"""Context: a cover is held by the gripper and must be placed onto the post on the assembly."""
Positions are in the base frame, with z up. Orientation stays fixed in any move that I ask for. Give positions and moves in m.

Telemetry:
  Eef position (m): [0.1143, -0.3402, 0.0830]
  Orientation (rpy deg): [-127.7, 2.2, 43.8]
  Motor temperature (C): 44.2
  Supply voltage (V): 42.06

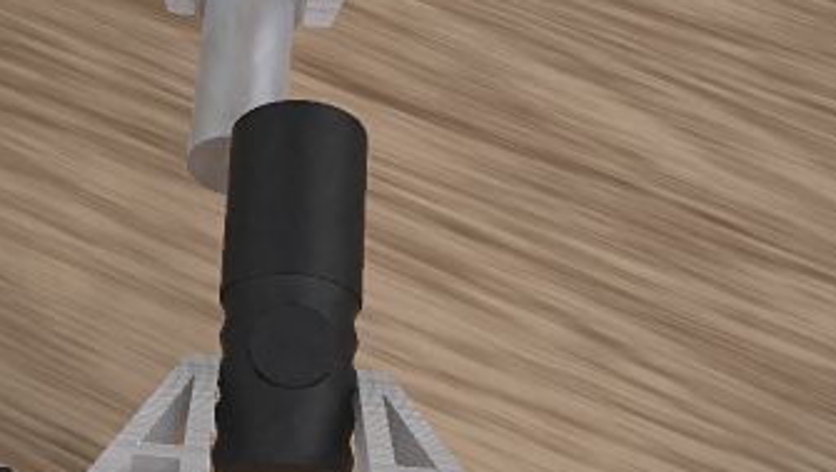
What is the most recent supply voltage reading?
42.06 V
